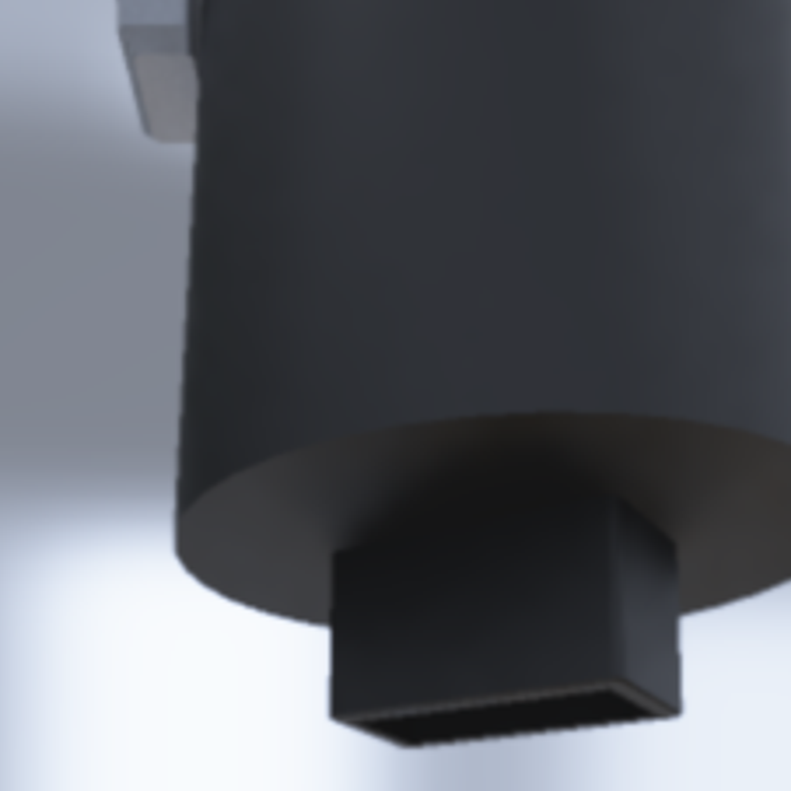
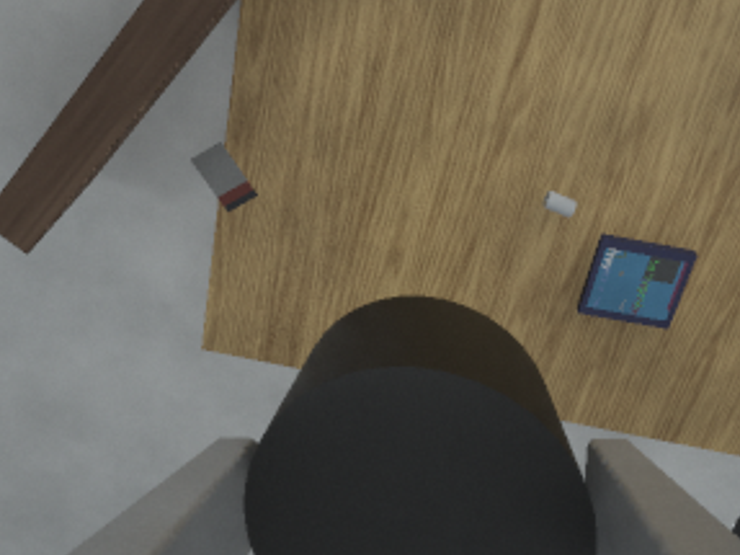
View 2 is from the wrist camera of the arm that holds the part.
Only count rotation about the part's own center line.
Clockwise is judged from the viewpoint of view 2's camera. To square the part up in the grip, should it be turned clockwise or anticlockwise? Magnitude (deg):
Anticlockwise, 31.3°
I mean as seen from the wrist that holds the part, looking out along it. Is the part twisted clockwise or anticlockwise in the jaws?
Clockwise
